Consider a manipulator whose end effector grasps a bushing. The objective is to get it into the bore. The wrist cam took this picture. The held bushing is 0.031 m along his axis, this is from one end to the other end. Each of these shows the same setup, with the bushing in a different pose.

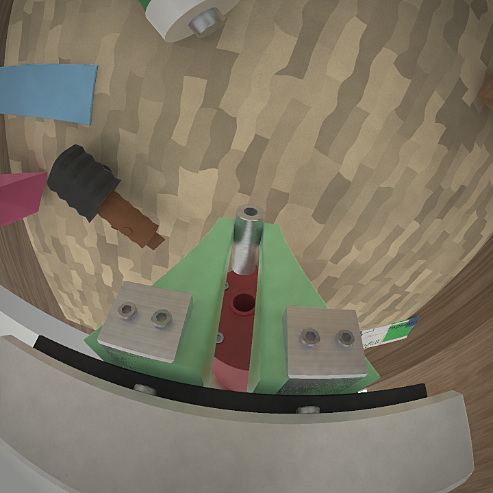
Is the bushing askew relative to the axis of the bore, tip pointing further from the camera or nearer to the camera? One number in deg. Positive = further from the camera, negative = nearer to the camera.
1
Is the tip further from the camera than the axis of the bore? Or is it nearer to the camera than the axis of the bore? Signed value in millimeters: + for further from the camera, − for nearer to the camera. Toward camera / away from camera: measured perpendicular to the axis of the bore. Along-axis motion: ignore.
3.1
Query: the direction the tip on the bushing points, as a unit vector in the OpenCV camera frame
[-0.10, 0.74, 0.66]

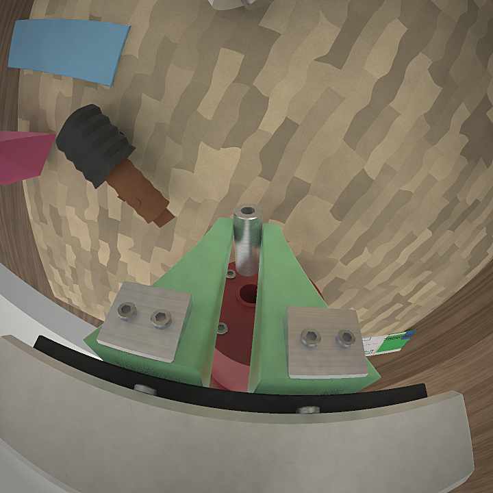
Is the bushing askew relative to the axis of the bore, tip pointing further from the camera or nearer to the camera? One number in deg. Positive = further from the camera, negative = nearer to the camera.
-1
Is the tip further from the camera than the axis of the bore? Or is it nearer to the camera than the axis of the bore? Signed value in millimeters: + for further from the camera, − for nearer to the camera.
3.1
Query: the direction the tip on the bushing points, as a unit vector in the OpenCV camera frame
[0.00, 0.77, 0.64]
